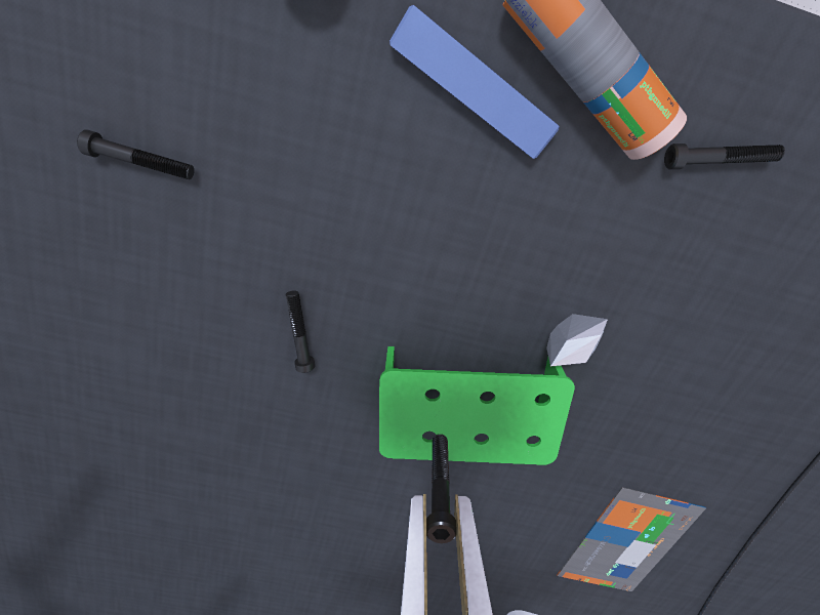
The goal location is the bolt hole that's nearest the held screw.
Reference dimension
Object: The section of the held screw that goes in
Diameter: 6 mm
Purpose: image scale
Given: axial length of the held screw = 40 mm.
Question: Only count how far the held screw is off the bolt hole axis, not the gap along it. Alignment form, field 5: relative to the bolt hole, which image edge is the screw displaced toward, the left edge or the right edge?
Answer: Right edge
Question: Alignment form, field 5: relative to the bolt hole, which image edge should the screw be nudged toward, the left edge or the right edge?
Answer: Left edge
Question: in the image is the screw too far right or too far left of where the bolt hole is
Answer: too far right
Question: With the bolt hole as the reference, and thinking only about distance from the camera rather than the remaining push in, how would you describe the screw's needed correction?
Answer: Further from the camera
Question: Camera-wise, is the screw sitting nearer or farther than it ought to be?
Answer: nearer
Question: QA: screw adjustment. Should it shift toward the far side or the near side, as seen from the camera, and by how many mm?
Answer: Far side, 2.4 mm
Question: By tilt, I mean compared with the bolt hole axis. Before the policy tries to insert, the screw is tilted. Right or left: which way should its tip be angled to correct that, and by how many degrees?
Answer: Left, 2 degrees
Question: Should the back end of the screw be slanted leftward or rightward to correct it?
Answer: It should be slanted rightward.
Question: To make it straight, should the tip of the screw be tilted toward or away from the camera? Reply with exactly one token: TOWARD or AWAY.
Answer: TOWARD
